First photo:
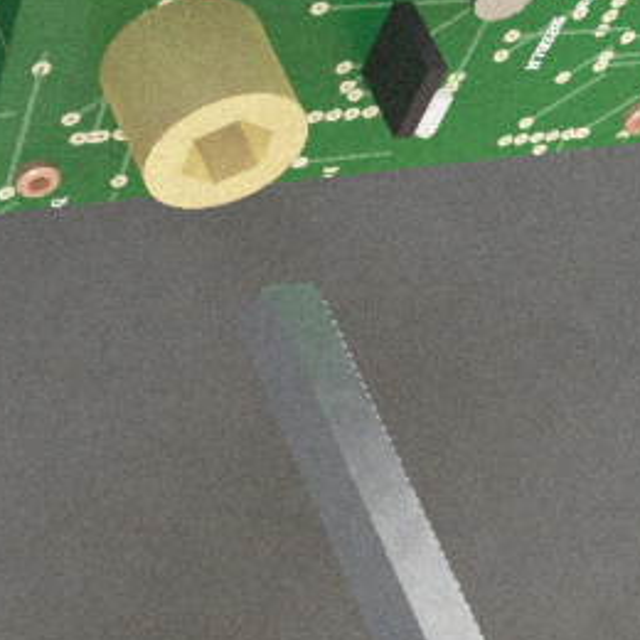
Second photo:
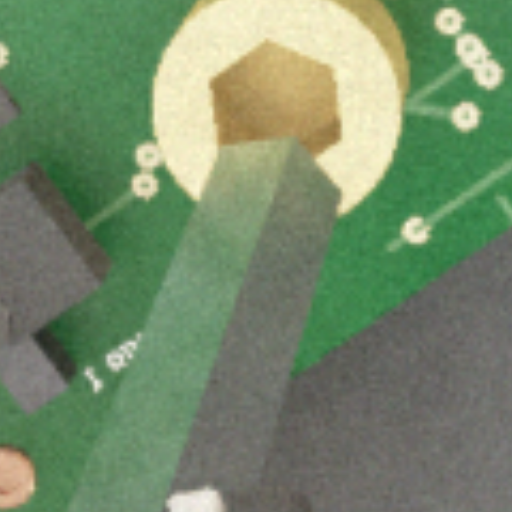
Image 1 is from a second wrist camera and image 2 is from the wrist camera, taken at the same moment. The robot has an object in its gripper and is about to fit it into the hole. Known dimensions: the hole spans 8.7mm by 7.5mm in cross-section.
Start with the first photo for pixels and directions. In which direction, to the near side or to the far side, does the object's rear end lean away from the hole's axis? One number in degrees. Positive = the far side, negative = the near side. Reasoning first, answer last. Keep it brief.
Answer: Leading end at (279, 309)
20 mm back along its center line: (368, 506)
If it were straight, that would be at (376, 517)
The difference has a component of 11.7 px to the near side
At about 4.82 px/mm, that's 11.7 / 4.82 = 2.4 mm
Its rear end leans asin(2.4 / 20) = 7° that way, so its leading end points to the far side
Answer: -7
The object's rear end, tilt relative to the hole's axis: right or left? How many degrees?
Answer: 0°
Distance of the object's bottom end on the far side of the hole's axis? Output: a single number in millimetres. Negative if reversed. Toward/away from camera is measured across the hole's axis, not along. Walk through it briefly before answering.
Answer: The first photo: leading end at (279, 309), hole at (227, 152)
The second photo: leading end at (270, 199), hole at (275, 109)
Let g be the gap along the axis, d the offset away from the first photo's camera, and s the offset to the right in the first photo
s ≈ -1.6 mm
In the first photo it looks 13.0 mm out along the axis: 0.84 g + 0.55 d = 13.0
In the second photo it looks 4.7 mm out along the axis: 0.22 g - 0.98 d - 0.02 s = 4.7
Solving: g = 16.2 mm, d = -1.1 mm
Answer: -1.1
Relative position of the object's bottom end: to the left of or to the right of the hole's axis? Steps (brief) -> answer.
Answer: Leading end at (279, 309), hole at (227, 152)
Gap along the axis ≈ 16.3 mm
Pushed straight in, it lands at (206, 153)
Its miss has a component of 18.7 px left
Scale that way ≈ 11.87 px/mm
Offset = 18.7 / 11.87 = 1.6 mm
Answer: left
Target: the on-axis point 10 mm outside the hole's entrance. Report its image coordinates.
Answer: (271, 246)
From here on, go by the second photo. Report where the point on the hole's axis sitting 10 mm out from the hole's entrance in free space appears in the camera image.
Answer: (261, 145)
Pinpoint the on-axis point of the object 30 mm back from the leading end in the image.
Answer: (191, 420)
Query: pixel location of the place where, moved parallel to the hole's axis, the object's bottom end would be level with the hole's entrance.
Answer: (293, 137)
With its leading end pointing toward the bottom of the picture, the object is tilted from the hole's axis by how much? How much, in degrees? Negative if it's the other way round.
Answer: -7
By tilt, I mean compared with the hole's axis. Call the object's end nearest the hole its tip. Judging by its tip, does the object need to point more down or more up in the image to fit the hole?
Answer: down
